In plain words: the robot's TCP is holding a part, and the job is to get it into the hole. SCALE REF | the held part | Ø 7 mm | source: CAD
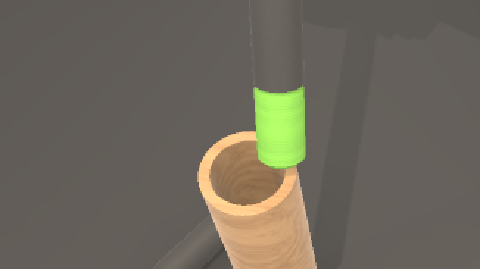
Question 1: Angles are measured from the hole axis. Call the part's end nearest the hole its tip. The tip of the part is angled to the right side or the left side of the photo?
It is angled to the left side.

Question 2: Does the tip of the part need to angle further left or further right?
Further right

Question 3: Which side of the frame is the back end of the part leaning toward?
Right

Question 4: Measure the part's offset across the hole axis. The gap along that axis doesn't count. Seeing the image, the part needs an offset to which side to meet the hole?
The left

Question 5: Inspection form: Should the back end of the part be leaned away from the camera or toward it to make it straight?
The back end should be leaned 27° toward the camera.

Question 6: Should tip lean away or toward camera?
away

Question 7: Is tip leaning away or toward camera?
toward
